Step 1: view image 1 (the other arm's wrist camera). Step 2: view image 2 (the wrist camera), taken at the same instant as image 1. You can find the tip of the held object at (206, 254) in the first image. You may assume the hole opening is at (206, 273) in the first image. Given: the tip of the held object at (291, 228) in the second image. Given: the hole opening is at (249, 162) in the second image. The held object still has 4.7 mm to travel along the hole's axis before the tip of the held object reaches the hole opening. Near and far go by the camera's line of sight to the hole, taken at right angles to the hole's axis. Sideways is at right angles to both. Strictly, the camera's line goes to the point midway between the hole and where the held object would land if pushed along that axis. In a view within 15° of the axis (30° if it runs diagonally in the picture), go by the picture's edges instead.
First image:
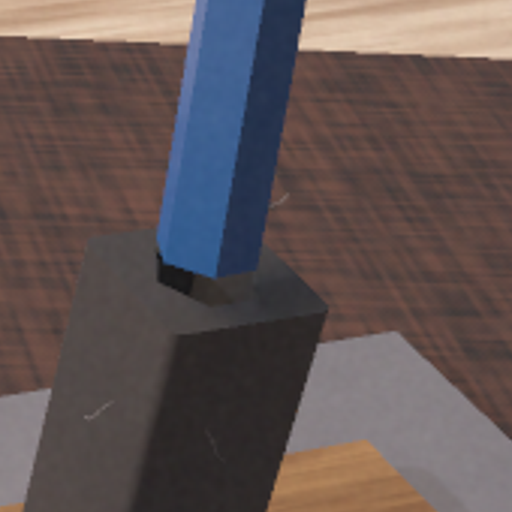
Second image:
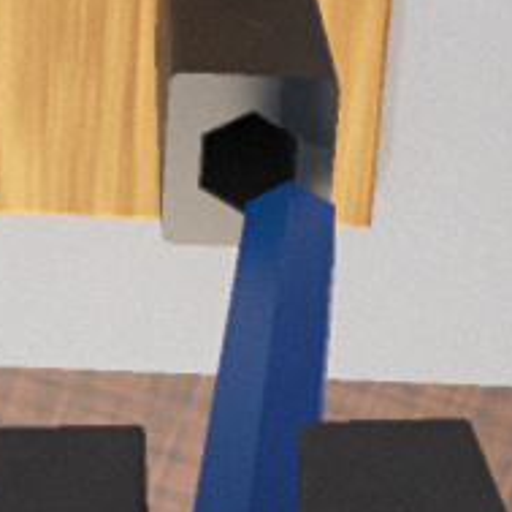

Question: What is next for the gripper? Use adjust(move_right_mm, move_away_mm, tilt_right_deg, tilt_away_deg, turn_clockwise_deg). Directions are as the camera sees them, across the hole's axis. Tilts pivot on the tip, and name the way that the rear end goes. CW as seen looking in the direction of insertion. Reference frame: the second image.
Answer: adjust(-2.6, -4.1, 7, 2, 5)
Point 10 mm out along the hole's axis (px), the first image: (234, 171)
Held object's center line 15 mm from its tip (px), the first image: (236, 80)
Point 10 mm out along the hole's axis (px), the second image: (256, 215)
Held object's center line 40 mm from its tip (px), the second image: (258, 497)
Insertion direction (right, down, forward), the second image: [-0.02, -0.31, 0.95]
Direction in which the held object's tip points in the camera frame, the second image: [0.10, -0.30, 0.95]
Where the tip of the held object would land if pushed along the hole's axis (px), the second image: (287, 203)
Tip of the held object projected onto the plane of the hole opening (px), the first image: (193, 302)
